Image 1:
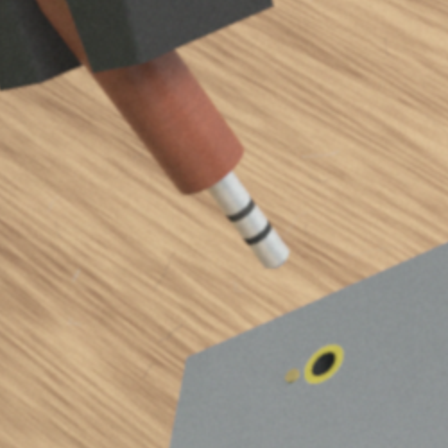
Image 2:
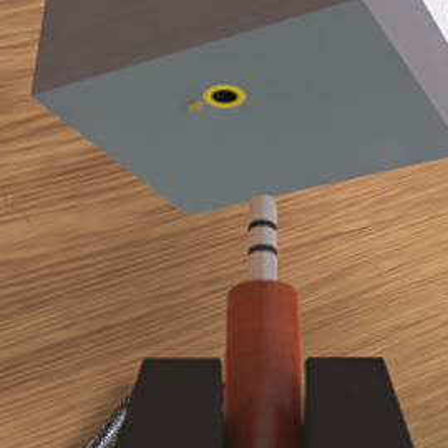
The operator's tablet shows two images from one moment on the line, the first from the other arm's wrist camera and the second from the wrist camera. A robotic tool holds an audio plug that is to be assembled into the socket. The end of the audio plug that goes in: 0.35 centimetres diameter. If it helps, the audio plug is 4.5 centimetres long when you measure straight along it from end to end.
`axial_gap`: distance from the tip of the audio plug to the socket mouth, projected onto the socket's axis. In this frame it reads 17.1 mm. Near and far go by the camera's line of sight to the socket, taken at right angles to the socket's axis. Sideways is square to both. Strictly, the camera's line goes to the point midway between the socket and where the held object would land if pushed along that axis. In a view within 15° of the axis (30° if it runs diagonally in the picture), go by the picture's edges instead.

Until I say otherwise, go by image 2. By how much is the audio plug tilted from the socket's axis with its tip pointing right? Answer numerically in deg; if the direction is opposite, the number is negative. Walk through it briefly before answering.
Tip at (262, 199)
30 mm back along its center line: (263, 432)
If it were straight, that would be at (262, 444)
The difference has a component of 0.0 px left
At about 9.13 px/mm, that's 0.0 / 9.13 = 0.0 mm
Its rear end leans asin(0.0 / 30) = 0° that way
Answer: 0
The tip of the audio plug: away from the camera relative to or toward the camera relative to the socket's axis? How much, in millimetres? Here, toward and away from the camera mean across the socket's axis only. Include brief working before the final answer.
Image 2: tip at (262, 199), socket at (224, 96)
Image 1: tip at (278, 261), socket at (323, 364)
Let g be the gap along the axis, d the offset away from image 2's camera, and s the offset to the right in image 2
s ≈ 5.2 mm
In image 2 it looks 13.1 mm out along the axis: 0.85 g + 0.53 d - 0.01 s = 13.1
In image 1 it looks 4.6 mm across the axis (right is positive): -0.89 d + 0.45 s = 4.6
Solving: g = 17.1 mm, d = -2.5 mm
Answer: Toward, 2.5 mm
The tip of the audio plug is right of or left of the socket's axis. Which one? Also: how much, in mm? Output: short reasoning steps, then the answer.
Tip at (262, 199), socket at (224, 96)
Gap along the axis ≈ 17.1 mm
Pushed straight in, it lands at (261, 87)
Its miss has a component of 37.2 px right
Scale that way ≈ 7.15 px/mm
Offset = 37.2 / 7.15 = 5.2 mm
Answer: Right, 5.2 mm
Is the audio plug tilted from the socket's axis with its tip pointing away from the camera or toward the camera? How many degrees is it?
Away, 8 deg
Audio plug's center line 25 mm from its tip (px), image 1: (152, 88)
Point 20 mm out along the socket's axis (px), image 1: (223, 263)
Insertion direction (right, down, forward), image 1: [0.56, 0.57, 0.61]
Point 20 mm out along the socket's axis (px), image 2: (221, 227)
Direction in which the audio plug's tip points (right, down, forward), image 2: [0.00, -0.74, 0.67]
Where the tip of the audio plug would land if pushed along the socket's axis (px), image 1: (362, 349)
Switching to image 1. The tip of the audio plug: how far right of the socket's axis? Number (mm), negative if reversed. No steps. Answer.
4.7
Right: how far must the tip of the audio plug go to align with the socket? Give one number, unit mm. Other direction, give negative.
-4.7
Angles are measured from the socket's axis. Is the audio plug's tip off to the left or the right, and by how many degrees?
The left, 7°
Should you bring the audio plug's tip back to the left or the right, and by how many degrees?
The right, 7°
